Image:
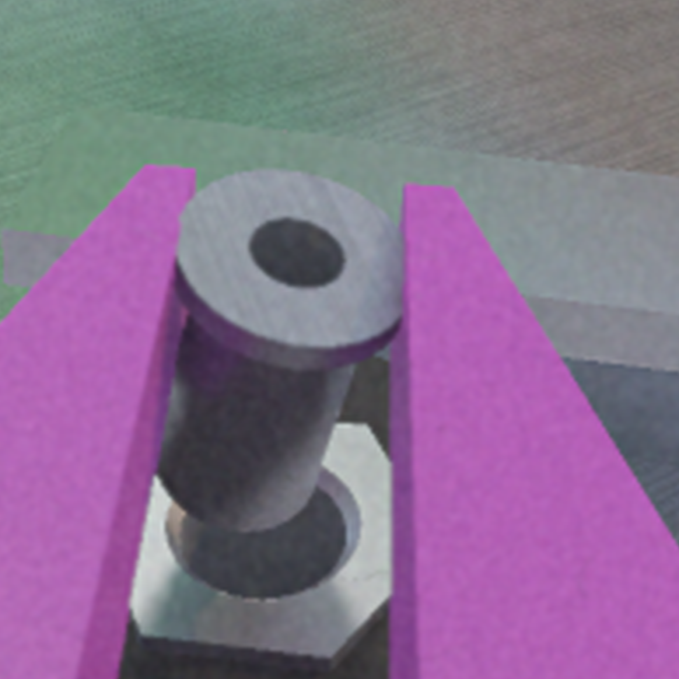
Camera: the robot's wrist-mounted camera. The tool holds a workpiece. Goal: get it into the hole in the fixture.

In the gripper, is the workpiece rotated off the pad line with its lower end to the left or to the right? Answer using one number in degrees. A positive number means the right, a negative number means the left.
-9
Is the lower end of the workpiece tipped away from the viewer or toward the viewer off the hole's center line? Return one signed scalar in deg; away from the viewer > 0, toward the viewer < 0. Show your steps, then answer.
If it were straight, the workpiece would be seen about 47° from end-on
It's seen about 41° from end-on
Its top leans 47 - 41 = 6° toward the viewer, so its lower end points away from the viewer
Answer: 6
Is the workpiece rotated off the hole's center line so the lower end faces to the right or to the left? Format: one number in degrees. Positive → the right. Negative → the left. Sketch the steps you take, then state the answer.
Lower end at x=235, y=459
10 mm back along its center line: x=265, y=357
If it were straight, that would be at x=238, y=342
The difference has a component of 27.9 px to the right
At about 15.03 px/mm, that's 27.9 / 15.03 = 1.9 mm
Its top leans asin(1.9 / 10) = 11° that way, so its lower end points to the left
Answer: -11
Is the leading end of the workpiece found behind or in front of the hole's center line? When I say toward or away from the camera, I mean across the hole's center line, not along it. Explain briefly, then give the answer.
Lower end at x=235, y=459, hole at x=263, y=521
Gap along the axis ≈ 6.7 mm
Pushed straight in, it lands at x=233, y=532
Its miss has a component of 11.2 px toward the viewer
Scale that way ≈ 10.67 px/mm
Offset = 11.2 / 10.67 = 1.0 mm
Answer: in front
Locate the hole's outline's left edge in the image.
x=179, y=521
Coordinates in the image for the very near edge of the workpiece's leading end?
x=230, y=530
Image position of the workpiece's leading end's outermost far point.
x=239, y=394
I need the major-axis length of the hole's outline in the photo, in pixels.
168 px
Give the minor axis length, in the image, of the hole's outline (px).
126 px
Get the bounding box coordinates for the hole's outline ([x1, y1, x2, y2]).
[179, 461, 347, 588]
